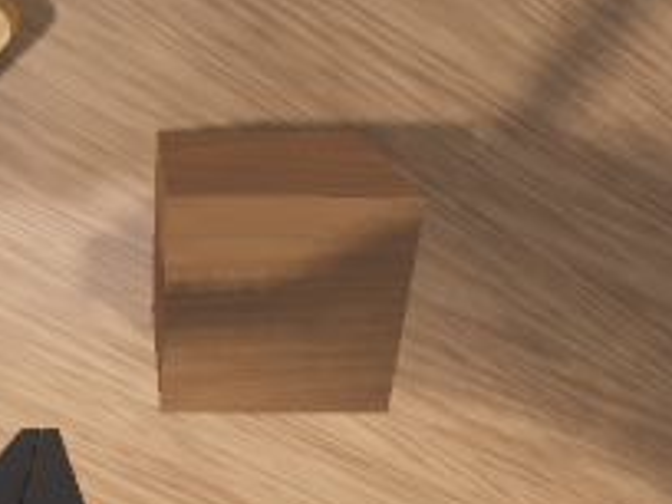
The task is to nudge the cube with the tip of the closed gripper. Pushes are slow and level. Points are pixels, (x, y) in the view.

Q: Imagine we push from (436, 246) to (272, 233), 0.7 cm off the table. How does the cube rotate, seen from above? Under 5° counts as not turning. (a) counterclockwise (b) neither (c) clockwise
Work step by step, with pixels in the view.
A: In the view, it goes mostly left.
The center of mass is at (264, 263). Projected to the push's height, it's at (252, 233).
The push's line passes through the center of mass.
Pushing left, through the center of mass, slides it with almost no turn.
Answer: b
